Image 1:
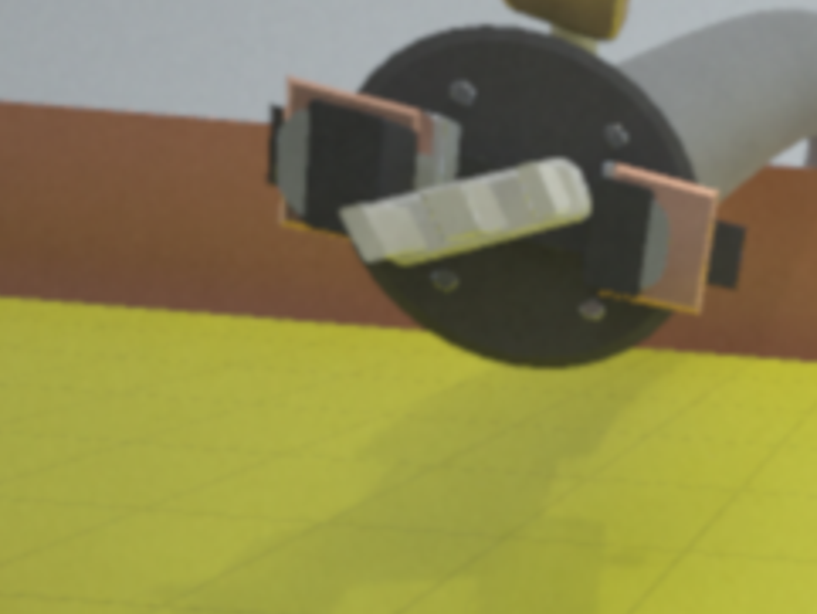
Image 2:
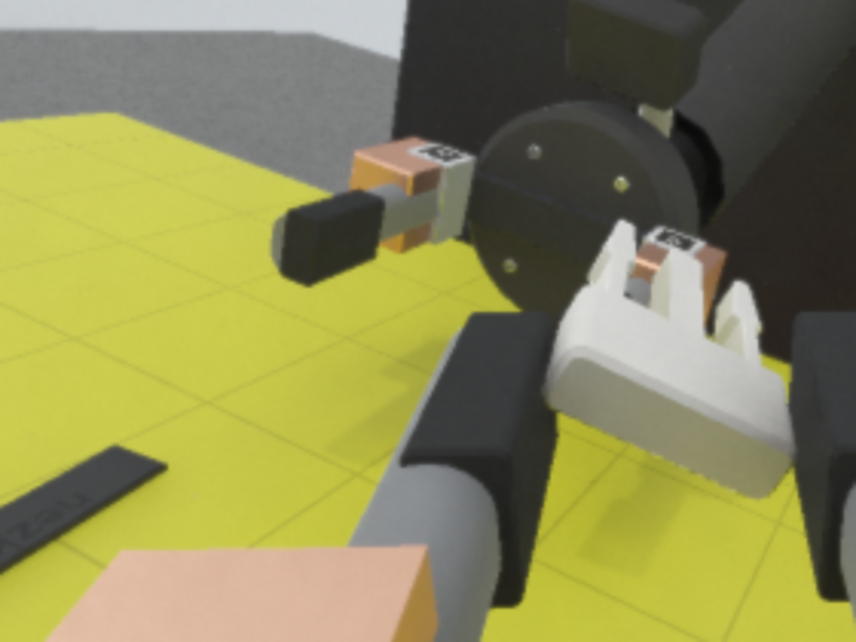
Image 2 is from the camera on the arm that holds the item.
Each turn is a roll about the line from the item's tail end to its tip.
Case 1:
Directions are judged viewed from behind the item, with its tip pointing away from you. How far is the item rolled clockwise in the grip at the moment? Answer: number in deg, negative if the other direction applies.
29
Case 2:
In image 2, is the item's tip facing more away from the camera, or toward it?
Away
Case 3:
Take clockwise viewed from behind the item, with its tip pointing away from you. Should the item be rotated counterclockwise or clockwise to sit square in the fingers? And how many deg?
29 degrees counterclockwise
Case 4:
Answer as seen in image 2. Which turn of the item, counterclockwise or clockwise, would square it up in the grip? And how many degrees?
29 degrees counterclockwise
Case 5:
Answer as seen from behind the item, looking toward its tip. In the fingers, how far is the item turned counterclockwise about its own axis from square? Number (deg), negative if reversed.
-29
